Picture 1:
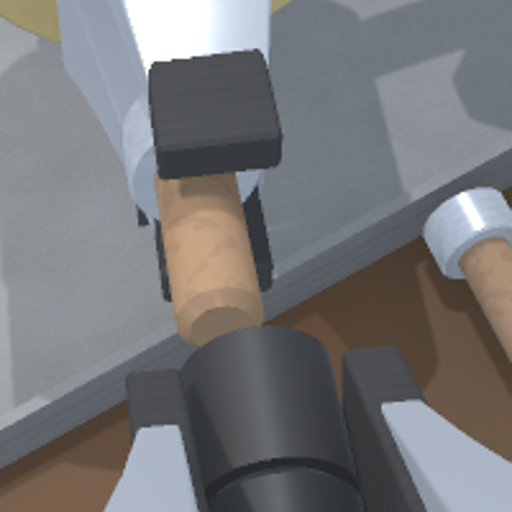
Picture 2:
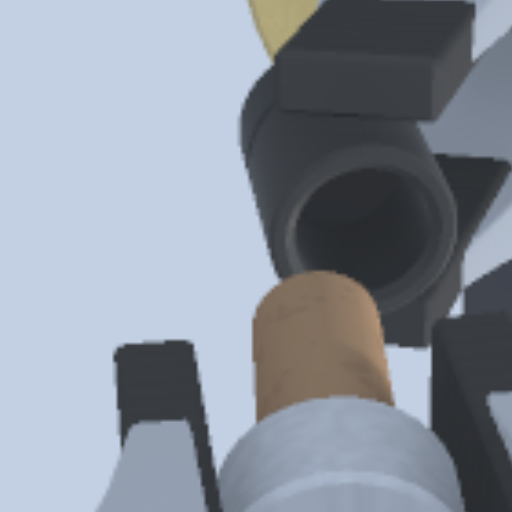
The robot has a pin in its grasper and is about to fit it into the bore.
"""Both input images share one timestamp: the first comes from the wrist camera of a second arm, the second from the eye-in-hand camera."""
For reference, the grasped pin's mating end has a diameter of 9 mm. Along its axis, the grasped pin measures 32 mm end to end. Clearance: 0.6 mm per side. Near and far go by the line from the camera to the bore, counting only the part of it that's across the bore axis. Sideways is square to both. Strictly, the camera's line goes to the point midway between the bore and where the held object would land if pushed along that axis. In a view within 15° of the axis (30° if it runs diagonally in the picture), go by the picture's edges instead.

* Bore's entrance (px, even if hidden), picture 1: (253, 371)
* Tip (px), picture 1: (221, 328)
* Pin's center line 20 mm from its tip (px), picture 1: (198, 197)
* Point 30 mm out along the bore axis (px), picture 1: (214, 146)
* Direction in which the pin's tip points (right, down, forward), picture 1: [0.03, 0.79, -0.61]
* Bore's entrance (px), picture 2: (363, 236)
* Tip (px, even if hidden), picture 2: (314, 319)
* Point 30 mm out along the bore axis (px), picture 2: (440, 440)
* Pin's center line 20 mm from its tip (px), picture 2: (331, 468)
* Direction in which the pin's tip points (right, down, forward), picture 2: [0.09, -0.56, 0.82]
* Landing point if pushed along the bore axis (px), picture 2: (297, 263)
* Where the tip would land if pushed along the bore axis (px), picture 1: (233, 403)
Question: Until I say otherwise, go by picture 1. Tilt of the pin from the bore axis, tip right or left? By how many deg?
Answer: Right, 1°
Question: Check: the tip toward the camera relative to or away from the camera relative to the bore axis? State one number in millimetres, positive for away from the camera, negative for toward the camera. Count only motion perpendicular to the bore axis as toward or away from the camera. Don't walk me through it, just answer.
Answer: +4.7
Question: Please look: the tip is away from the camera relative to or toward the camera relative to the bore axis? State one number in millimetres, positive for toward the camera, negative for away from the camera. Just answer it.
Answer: -4.7
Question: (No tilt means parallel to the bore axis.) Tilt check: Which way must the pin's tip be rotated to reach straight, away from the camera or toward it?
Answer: The tip must be rotated 5° away from the camera.
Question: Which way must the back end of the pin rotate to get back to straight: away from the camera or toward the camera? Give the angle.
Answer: Toward the camera, 5°
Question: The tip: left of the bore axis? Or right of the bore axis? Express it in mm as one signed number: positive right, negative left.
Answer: -2.4
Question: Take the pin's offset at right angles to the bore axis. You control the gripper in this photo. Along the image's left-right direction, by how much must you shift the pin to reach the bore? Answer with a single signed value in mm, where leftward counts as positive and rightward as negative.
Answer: -2.4 mm
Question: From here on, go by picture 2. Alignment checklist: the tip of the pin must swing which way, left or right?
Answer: left
